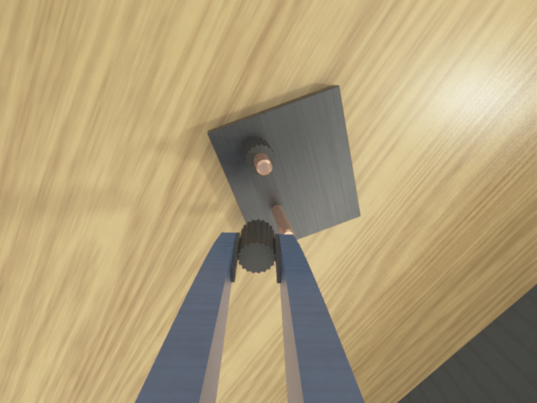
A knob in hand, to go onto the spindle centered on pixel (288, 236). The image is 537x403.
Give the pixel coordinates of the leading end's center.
(257, 233)

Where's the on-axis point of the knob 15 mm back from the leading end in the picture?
(256, 251)

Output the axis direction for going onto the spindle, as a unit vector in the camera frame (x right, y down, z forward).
[-0.17, -0.44, 0.88]

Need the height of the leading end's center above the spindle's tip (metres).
0.0108

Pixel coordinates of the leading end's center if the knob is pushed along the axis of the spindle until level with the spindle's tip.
(254, 222)

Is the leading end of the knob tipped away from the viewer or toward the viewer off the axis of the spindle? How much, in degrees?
3° away

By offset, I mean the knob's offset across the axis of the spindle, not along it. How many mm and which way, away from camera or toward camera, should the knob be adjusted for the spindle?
16.0 mm away from the camera.

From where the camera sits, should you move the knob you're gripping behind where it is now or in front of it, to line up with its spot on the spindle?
Behind

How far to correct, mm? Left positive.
-15.3 mm
